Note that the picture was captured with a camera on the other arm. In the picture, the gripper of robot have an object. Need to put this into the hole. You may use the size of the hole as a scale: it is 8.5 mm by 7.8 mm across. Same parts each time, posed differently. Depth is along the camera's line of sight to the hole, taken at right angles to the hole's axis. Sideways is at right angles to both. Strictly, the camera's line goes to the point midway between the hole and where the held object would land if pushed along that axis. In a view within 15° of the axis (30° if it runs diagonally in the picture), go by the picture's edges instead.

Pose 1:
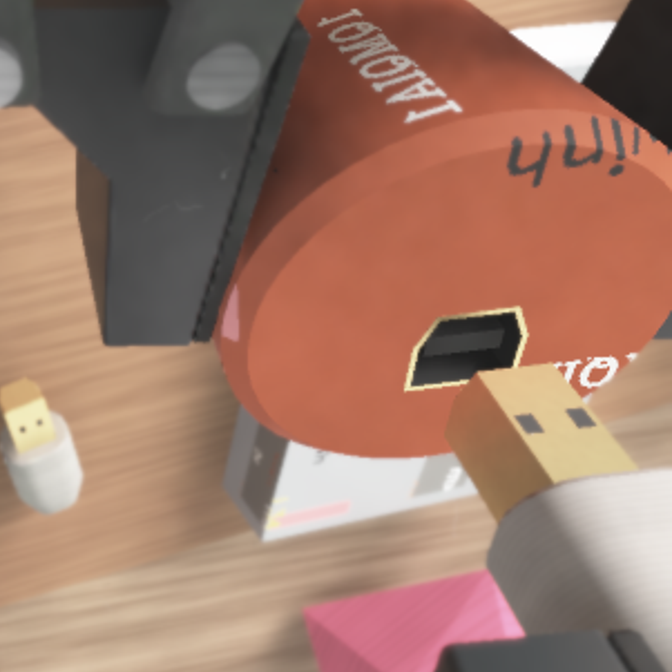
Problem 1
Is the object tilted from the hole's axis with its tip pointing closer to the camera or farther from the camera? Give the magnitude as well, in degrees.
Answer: 0°
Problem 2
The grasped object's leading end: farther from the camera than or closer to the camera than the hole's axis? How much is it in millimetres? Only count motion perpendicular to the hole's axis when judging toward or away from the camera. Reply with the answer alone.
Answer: 0.0 mm
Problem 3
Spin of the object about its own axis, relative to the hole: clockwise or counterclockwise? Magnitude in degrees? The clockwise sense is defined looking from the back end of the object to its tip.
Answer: 0°
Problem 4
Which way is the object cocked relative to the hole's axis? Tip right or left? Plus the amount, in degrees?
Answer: 0°

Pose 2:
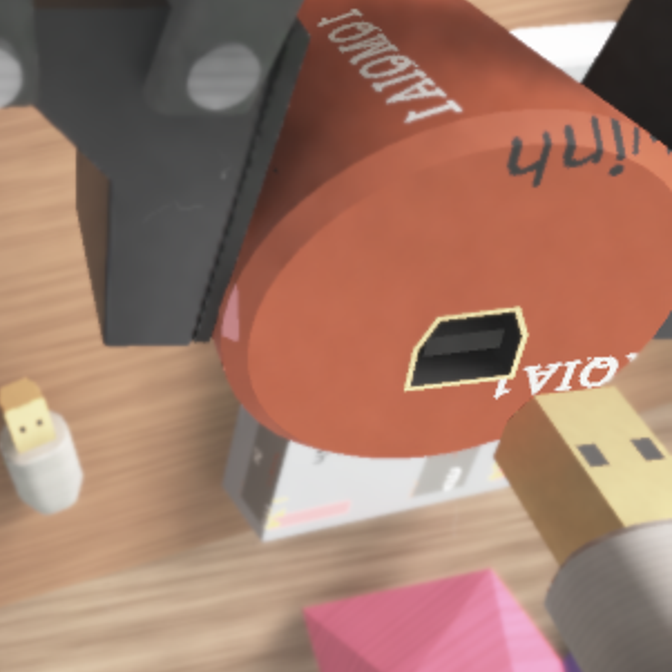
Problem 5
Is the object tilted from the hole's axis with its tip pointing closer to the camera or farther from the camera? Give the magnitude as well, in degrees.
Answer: closer, 3°
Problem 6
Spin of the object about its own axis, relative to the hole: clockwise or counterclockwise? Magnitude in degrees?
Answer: 0°
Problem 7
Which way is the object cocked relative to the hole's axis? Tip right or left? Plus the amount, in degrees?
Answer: right, 2°

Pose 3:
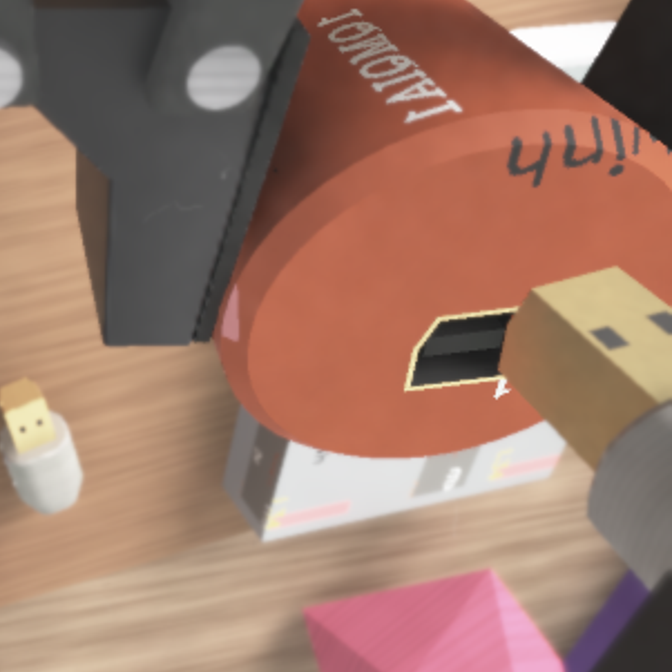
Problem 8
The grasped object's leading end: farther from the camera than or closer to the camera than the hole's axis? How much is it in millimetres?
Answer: closer, 9.9 mm
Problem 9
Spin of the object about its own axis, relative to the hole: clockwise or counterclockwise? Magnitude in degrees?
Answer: counterclockwise, 4°
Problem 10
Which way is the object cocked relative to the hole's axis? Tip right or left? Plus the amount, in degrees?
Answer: left, 6°

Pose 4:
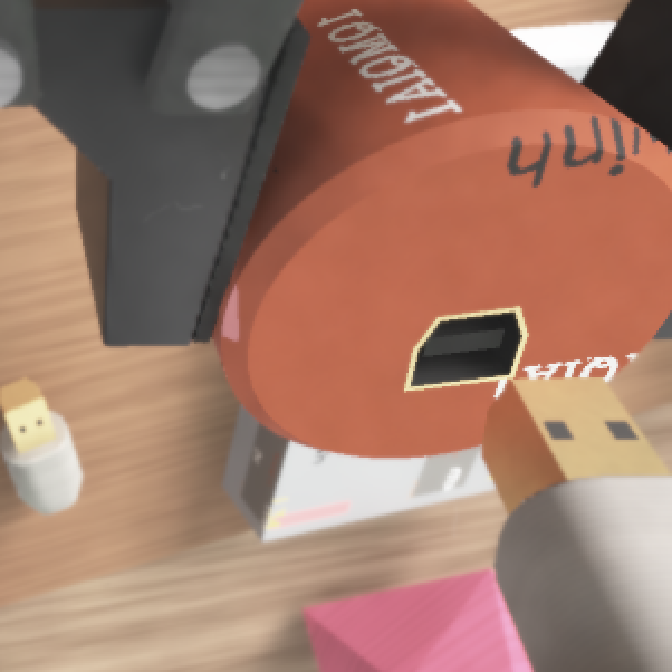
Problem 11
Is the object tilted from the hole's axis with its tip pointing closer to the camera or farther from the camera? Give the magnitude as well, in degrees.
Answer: farther, 12°
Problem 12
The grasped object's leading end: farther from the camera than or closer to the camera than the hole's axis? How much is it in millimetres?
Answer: closer, 2.9 mm
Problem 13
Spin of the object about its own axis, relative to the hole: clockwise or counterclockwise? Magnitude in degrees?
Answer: counterclockwise, 2°
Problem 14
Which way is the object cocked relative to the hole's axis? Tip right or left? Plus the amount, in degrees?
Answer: right, 5°

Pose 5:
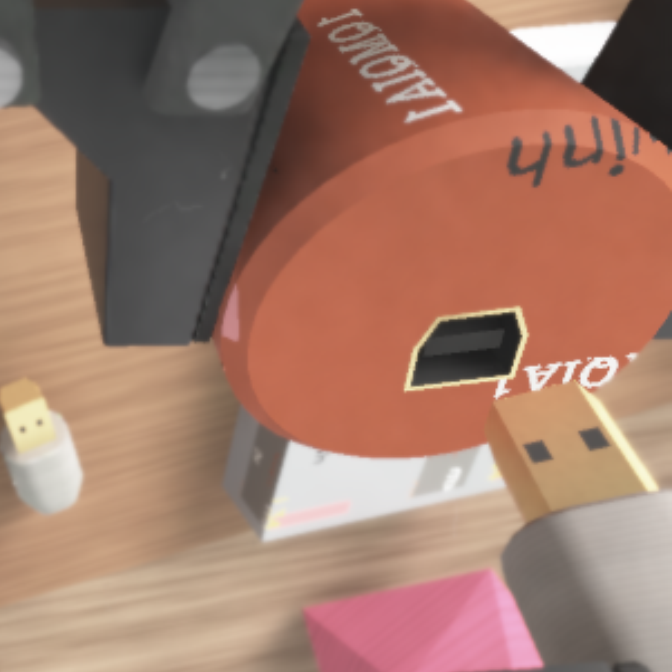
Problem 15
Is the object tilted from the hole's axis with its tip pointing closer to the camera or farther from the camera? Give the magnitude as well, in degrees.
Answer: farther, 6°
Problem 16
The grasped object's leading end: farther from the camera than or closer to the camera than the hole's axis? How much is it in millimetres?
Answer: farther, 1.7 mm
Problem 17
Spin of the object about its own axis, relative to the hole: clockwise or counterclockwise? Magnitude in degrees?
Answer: counterclockwise, 21°
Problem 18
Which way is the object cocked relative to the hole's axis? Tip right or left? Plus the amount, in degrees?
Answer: right, 5°

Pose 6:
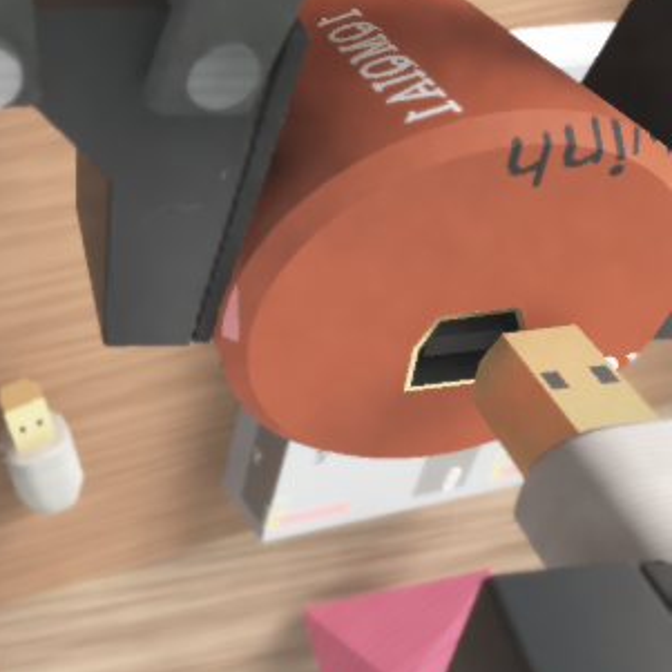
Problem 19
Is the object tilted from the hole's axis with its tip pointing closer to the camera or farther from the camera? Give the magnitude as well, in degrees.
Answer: 0°
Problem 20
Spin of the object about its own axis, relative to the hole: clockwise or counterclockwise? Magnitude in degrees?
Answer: 0°
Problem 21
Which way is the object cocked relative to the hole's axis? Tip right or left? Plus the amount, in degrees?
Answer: 0°
